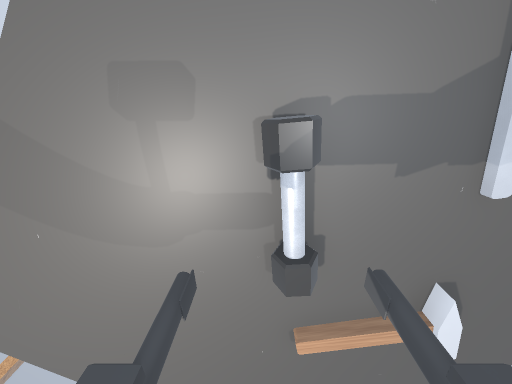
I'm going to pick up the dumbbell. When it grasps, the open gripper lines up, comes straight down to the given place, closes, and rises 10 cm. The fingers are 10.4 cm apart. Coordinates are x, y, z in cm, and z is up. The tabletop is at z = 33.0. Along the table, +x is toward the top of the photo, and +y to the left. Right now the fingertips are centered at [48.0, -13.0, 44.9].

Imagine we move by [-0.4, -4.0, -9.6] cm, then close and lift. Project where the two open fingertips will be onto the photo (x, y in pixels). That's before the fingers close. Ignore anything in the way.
[259, 213] and [359, 211]

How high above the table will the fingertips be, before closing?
2.3 cm

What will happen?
It's held firmly, and lifts cleanly.
